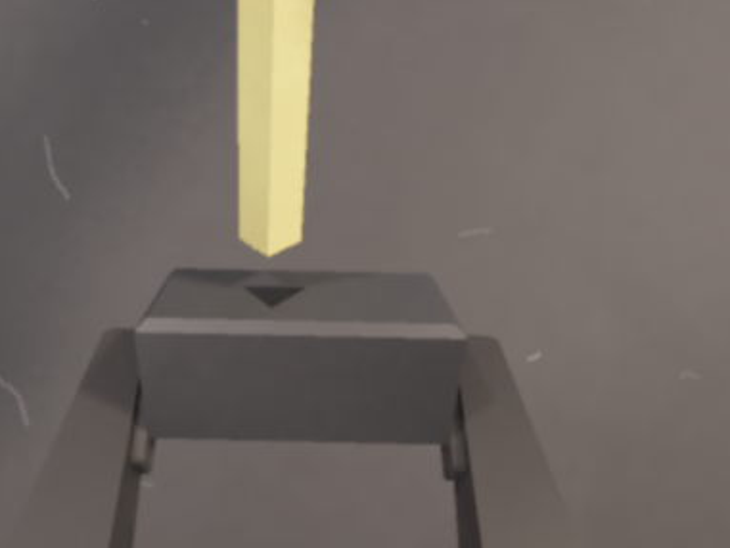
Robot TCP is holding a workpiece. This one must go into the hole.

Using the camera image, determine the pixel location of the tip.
(269, 247)

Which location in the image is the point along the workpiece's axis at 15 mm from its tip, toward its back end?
(272, 122)

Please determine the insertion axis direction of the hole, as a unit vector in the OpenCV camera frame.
[-0.02, 0.87, 0.50]

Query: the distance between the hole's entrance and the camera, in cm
7.6 cm

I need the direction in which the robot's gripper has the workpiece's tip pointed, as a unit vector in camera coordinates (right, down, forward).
[-0.05, 0.86, 0.51]

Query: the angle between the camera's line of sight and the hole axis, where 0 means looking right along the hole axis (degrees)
69.3

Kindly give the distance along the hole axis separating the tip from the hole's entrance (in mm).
4.5

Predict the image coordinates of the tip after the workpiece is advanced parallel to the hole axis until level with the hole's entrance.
(269, 280)

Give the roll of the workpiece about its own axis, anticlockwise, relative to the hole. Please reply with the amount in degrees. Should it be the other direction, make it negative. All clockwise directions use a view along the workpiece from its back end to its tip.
1.3

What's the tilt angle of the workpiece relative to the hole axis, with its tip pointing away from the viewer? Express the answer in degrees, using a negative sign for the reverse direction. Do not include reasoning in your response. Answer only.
1.2

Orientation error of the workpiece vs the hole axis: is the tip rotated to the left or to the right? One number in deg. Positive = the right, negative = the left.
-1.8

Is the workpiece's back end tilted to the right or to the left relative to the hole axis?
right

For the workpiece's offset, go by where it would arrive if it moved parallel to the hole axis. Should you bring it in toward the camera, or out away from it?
In toward the camera
